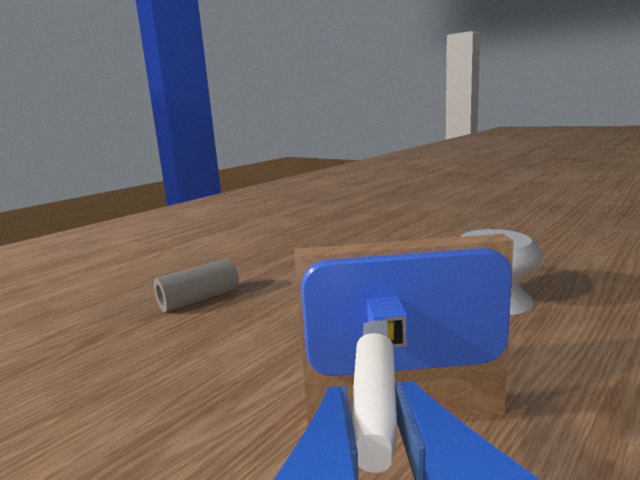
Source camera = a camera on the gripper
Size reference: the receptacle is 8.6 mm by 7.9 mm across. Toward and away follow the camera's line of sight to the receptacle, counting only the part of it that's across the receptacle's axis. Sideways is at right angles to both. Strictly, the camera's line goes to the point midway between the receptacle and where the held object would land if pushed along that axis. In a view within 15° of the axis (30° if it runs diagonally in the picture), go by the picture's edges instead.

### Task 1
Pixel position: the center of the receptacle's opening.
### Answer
(390, 332)

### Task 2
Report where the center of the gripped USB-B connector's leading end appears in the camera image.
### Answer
(375, 330)

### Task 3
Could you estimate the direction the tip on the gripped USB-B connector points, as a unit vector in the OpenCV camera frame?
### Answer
[0.12, -0.35, 0.93]

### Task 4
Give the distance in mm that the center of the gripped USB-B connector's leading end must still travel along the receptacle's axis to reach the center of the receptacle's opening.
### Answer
3.0 mm

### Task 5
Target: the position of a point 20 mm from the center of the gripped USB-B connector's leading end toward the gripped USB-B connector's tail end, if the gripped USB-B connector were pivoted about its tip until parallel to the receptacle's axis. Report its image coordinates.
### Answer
(387, 365)

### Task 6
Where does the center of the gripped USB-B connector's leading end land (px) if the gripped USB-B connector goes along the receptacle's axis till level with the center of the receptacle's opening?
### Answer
(373, 326)

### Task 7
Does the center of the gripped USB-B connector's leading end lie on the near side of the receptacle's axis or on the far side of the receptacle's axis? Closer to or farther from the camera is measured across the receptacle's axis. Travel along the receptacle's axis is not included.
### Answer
near side

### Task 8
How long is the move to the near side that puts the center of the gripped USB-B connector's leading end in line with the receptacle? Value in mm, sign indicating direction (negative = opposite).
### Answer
-4.2

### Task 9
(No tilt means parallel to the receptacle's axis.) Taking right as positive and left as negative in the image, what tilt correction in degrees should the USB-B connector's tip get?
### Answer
-10.8°

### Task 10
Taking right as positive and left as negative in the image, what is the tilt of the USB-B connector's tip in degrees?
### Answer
10.8°

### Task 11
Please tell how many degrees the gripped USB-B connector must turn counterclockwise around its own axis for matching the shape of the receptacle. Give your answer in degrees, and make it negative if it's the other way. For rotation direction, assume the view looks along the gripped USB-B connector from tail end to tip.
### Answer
1.0
